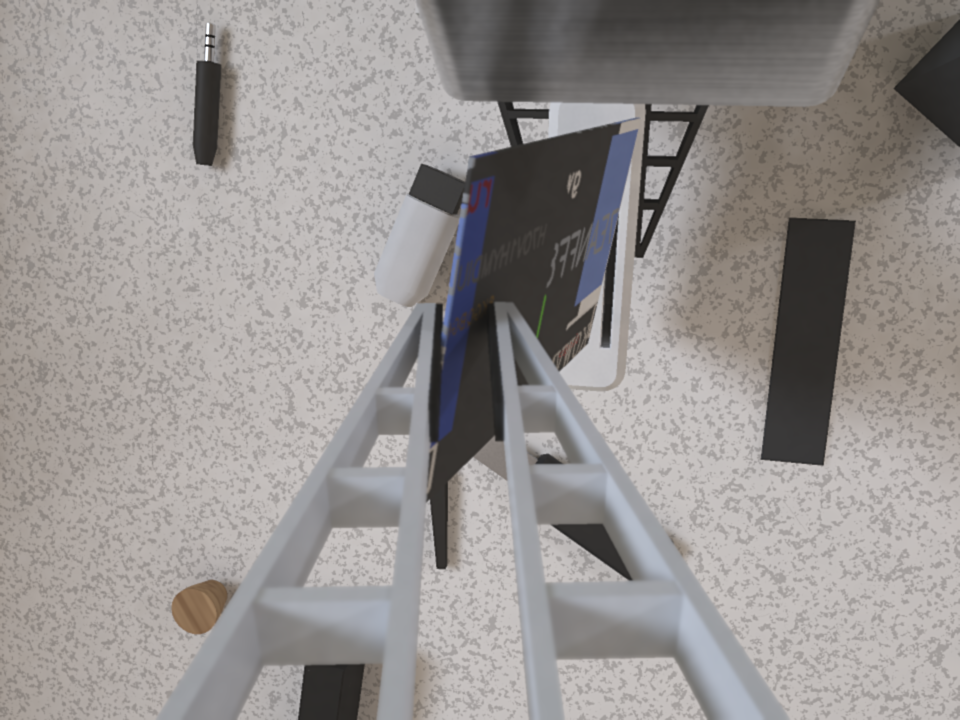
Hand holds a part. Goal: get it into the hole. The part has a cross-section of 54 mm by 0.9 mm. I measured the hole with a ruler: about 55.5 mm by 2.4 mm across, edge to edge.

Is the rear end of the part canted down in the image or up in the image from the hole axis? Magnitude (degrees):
up, 3 degrees
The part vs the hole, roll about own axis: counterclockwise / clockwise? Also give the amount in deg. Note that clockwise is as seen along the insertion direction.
clockwise, 9 degrees
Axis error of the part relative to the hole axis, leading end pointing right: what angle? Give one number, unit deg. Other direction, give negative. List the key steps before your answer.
Leading end at (611, 236)
50 mm back along its center line: (533, 288)
If it were straight, that would be at (603, 309)
The difference has a component of 71.3 px left
At about 5.68 px/mm, that's 71.3 / 5.68 = 12.6 mm
Its rear end leans asin(12.6 / 50) = 15° that way, so its leading end points right
=> 15
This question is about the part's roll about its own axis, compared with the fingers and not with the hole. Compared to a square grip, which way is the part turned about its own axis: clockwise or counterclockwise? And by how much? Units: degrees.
clockwise, 11 degrees
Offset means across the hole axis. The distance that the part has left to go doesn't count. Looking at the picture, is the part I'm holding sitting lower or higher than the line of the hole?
higher
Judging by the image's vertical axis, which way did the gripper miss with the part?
Up
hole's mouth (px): (612, 242)
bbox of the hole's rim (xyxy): [600, 123, 625, 348]
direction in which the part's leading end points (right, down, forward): [0.42, -0.31, 0.85]
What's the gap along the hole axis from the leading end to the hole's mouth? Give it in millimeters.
Can't tell exactly when looking along the axis: probably 5 to 26 mm. A side view would help.
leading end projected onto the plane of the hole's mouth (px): (612, 228)
